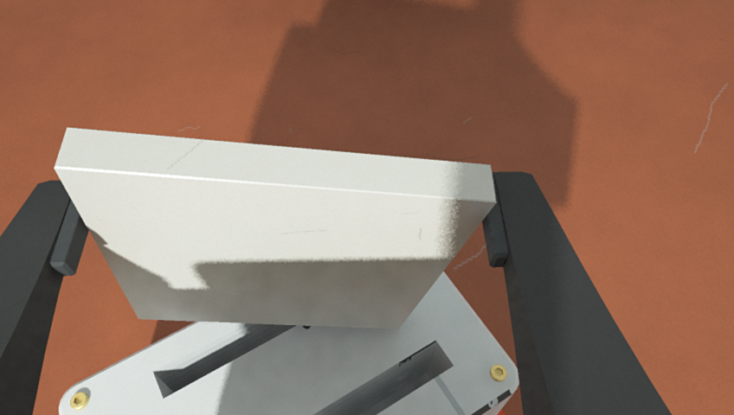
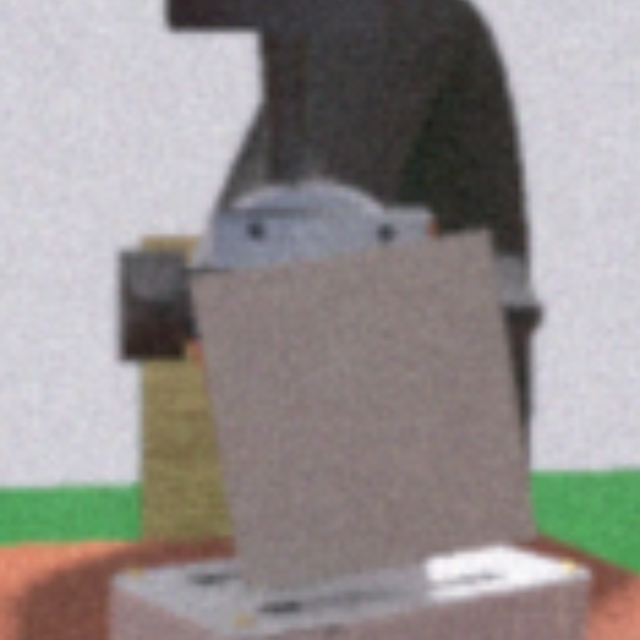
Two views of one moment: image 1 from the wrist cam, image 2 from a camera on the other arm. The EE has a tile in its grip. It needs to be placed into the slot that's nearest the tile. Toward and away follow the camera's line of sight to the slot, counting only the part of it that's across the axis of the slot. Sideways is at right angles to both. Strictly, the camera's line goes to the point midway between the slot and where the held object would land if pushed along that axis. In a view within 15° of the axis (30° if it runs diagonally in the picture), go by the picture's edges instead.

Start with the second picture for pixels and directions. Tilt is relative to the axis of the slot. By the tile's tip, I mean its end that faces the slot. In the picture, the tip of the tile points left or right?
right
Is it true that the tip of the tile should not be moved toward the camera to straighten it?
Yes
